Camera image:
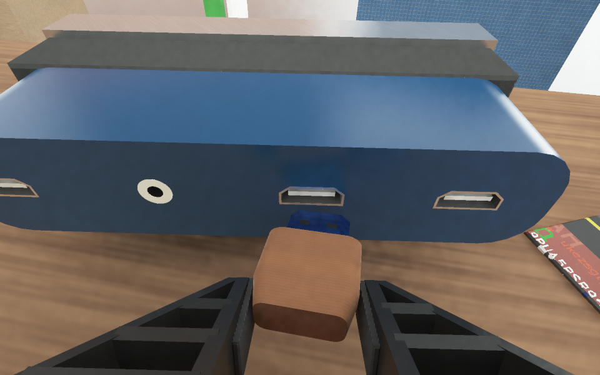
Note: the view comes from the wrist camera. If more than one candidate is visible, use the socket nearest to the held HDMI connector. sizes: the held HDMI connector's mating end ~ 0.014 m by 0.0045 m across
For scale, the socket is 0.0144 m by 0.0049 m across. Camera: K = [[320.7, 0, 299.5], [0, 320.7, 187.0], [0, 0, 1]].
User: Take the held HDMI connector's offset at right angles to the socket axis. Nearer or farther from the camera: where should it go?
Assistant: nearer

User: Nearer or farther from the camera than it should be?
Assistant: farther

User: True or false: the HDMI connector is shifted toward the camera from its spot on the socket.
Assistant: False

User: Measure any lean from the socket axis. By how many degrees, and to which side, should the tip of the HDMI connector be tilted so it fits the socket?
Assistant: 9° to the left

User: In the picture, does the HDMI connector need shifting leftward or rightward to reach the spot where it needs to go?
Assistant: It needs shifting leftward.

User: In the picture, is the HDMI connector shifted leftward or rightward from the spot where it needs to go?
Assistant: It's shifted rightward.

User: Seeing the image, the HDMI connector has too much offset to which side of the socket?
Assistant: The right

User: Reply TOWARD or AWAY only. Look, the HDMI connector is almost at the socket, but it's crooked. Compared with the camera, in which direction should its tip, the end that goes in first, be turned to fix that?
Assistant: TOWARD

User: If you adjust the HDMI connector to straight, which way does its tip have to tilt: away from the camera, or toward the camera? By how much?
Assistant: Toward the camera, 8 degrees
